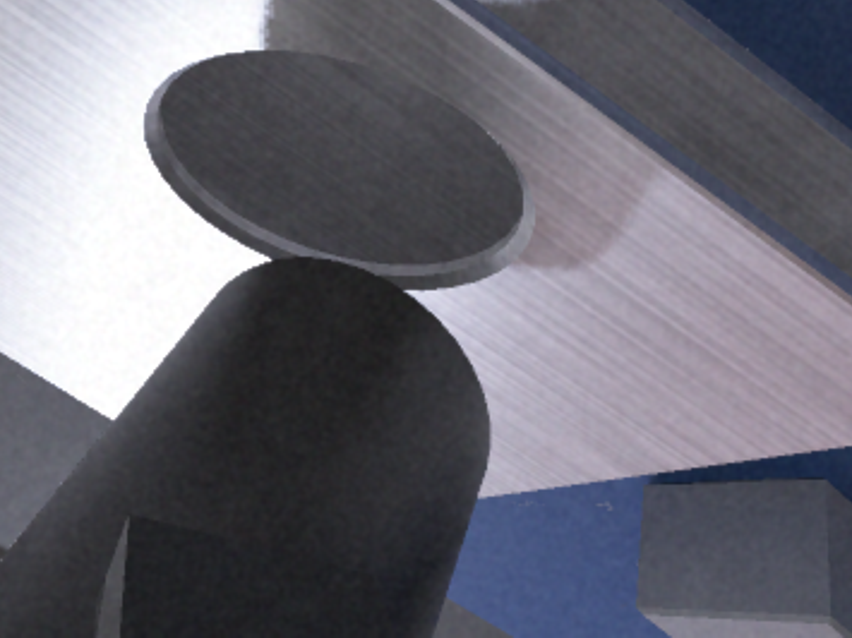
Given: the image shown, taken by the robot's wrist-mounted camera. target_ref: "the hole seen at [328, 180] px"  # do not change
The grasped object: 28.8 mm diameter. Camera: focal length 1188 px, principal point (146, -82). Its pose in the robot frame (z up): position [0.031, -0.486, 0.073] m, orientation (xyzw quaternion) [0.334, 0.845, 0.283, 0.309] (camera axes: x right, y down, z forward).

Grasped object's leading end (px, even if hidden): (338, 390)
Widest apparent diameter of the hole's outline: 382 px
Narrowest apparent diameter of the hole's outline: 201 px
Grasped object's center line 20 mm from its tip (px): (262, 530)
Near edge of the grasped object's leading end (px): (382, 283)
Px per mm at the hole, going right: 11.8
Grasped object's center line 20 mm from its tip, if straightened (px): (284, 616)
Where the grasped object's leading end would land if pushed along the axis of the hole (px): (356, 316)
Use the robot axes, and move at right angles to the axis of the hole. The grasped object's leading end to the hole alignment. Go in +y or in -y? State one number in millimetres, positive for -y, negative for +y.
18
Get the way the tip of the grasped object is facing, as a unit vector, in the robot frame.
[0.27, 0.43, -0.86]
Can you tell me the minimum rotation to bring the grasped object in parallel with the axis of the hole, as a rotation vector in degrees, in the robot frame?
[-26, 16, 0]
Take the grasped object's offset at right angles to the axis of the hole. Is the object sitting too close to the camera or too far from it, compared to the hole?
Too far
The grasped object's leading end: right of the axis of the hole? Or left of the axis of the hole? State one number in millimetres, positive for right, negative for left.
5
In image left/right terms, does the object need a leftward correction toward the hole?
Yes
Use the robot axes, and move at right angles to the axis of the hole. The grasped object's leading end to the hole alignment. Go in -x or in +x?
-x
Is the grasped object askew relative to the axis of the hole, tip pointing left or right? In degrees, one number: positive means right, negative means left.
10
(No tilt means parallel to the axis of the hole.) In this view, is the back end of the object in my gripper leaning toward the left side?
Yes
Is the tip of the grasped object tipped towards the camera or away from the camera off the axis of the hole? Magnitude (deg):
Away, 29°
